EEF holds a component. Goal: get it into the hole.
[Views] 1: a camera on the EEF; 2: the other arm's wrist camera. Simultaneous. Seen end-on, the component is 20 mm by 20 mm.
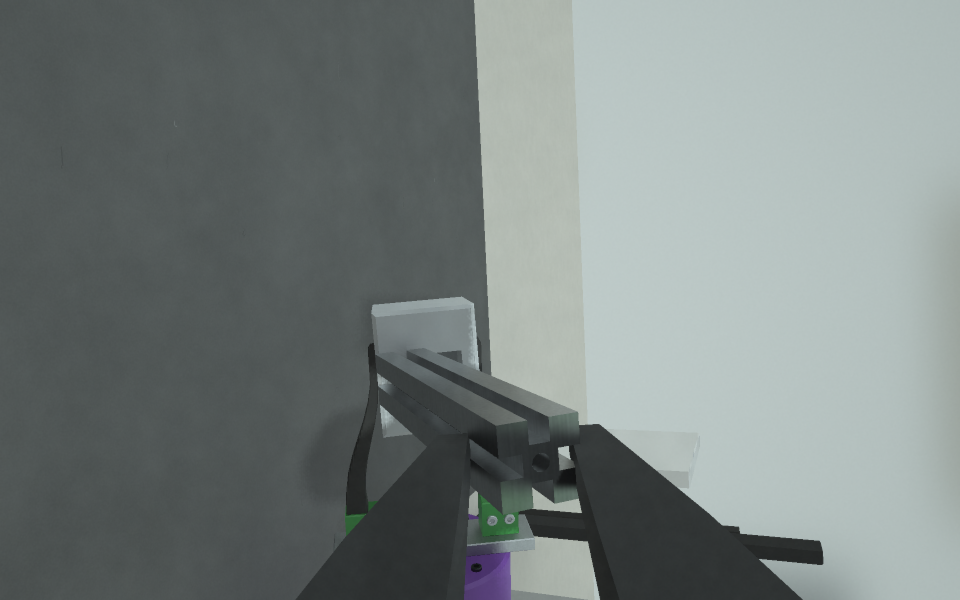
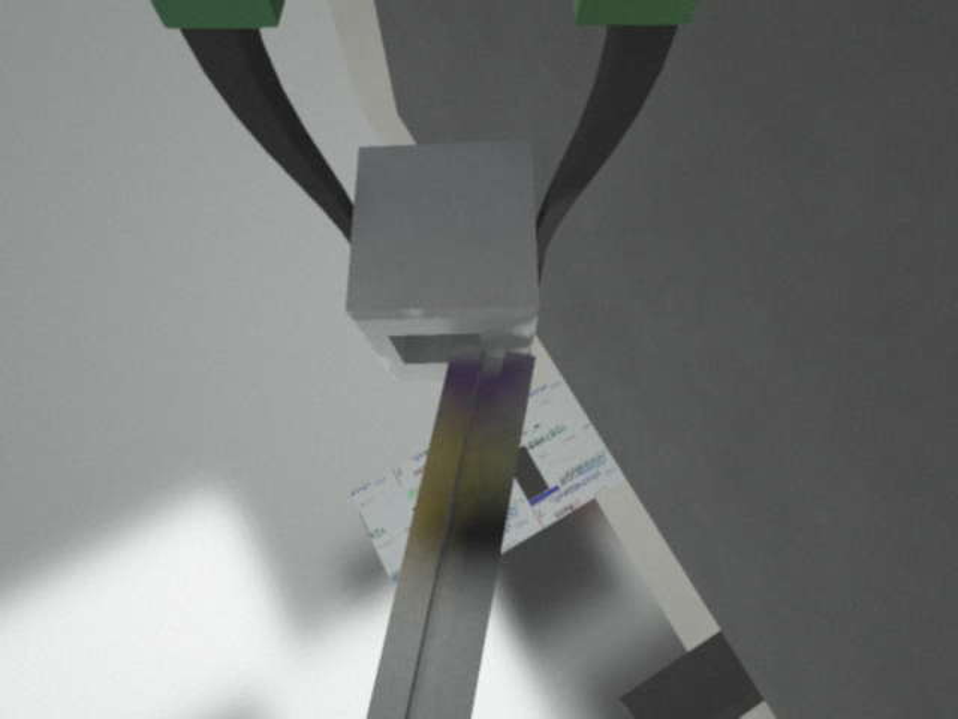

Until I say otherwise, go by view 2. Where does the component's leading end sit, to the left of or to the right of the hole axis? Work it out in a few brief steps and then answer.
Leading end at (494, 361), hole at (439, 350)
Gap along the axis ≈ 2.3 mm
Pushed straight in, it lands at (494, 353)
Its miss has a component of 55.5 px right
Scale that way ≈ 3.92 px/mm
Offset = 55.5 / 3.92 = 14.2 mm
Answer: Right
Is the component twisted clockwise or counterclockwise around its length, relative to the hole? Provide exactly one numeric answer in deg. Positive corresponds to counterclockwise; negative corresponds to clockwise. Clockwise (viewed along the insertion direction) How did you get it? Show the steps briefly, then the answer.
Across its leading end, its midline runs from (456, 354) to (533, 368)
Matched to the hole, that would run from (456, 354) to (533, 368)
So it's rolled about 0°
Answer: 0
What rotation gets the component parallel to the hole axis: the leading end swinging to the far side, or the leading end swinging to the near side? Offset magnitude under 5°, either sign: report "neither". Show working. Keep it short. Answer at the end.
If it were straight, the component would be seen about 72° from end-on
It's seen about 73° from end-on
Its tail end leans 73 - 72 = 1° to the far side, so its leading end points to the near side
Answer: neither
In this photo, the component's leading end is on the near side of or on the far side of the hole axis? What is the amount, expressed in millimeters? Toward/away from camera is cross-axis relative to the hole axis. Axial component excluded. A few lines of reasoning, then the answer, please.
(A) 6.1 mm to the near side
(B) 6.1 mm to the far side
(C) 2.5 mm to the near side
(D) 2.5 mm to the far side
Leading end at (494, 361), hole at (439, 350)
Gap along the axis ≈ 2.3 mm
Pushed straight in, it lands at (494, 353)
Its miss has a component of 3.2 px to the far side
Scale that way ≈ 1.3 px/mm
Offset = 3.2 / 1.3 = 2.5 mm
Answer: D
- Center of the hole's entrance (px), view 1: (437, 379)
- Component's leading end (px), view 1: (401, 375)
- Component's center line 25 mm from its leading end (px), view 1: (418, 385)
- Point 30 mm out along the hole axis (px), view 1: (443, 394)
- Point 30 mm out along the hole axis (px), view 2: (437, 471)
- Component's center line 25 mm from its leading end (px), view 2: (475, 458)
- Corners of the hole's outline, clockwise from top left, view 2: (387, 335), (480, 333), (483, 362), (404, 364)
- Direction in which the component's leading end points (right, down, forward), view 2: [0.20, -0.93, 0.30]
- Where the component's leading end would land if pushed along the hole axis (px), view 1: (401, 374)
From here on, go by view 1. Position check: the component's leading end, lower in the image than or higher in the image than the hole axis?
Higher
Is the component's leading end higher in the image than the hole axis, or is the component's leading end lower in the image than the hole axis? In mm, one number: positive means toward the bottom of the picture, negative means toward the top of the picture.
-2.2
